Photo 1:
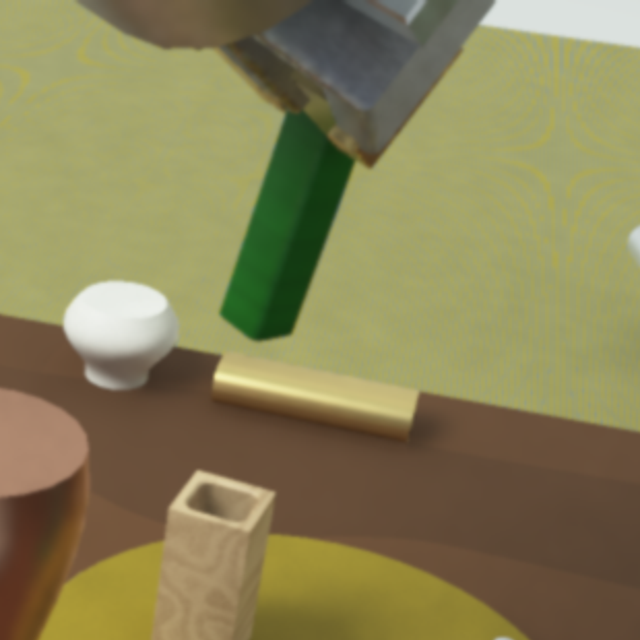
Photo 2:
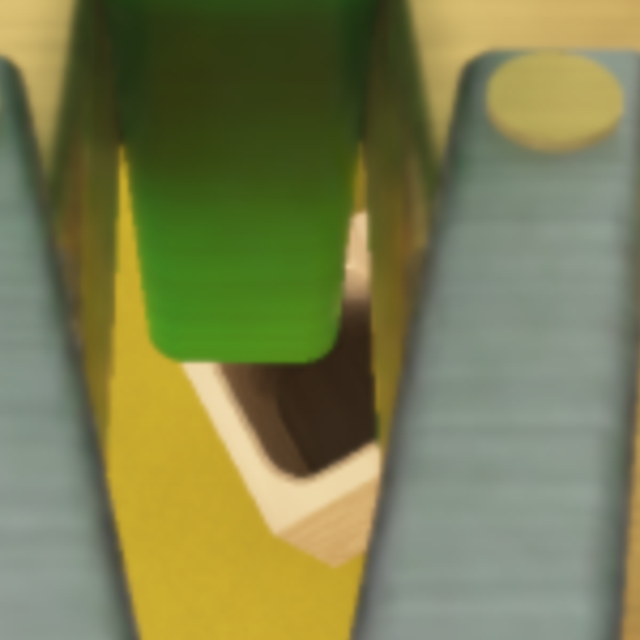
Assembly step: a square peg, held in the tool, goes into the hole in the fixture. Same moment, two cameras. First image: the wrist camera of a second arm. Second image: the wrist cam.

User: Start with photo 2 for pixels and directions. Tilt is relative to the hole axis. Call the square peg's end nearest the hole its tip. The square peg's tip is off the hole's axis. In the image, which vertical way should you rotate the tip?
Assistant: Up
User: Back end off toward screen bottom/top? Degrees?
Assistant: Toward screen top, 5°
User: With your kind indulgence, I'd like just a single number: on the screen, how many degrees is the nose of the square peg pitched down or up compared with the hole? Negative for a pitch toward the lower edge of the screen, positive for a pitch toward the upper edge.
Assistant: -5°
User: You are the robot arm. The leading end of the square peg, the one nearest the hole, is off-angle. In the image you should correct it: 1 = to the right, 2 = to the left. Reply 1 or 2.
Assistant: 1
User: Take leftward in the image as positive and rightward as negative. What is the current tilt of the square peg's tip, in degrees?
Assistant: 8°
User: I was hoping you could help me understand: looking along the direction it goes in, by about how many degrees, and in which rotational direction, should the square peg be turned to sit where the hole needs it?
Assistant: 28° counterclockwise
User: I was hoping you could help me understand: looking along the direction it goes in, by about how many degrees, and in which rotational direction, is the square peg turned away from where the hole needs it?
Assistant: 28° clockwise
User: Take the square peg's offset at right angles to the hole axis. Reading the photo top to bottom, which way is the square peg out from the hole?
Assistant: Toward the top
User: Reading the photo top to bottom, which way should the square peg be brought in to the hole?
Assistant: Toward the bottom
